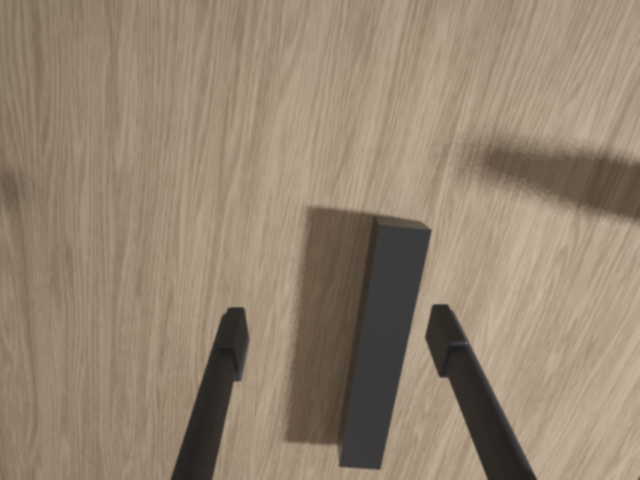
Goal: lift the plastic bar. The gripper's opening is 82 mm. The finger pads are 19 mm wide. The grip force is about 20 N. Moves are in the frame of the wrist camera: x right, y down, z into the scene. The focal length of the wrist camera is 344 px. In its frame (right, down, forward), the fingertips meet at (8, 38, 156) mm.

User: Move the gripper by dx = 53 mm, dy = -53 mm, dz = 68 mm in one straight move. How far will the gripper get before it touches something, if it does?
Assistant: All the way

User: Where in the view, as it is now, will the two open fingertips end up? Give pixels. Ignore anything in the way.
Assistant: (351, 216) and (476, 215)

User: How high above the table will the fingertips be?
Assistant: 53 mm

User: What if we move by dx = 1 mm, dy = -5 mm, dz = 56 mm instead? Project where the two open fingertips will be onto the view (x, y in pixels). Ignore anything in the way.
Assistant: (268, 293) and (400, 291)

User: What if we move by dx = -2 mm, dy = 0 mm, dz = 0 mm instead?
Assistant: (244, 324) and (424, 321)

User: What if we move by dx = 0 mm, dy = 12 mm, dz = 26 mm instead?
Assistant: (257, 334) and (412, 331)

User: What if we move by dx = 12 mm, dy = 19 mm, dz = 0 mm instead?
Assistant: (274, 367) and (454, 364)

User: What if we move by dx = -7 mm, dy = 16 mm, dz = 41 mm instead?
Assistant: (250, 335) and (392, 332)

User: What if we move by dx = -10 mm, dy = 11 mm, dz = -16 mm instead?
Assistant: (213, 360) and (414, 356)

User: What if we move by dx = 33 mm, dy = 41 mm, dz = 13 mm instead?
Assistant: (320, 401) and (486, 398)

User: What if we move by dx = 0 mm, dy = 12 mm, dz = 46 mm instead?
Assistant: (264, 324) and (403, 322)
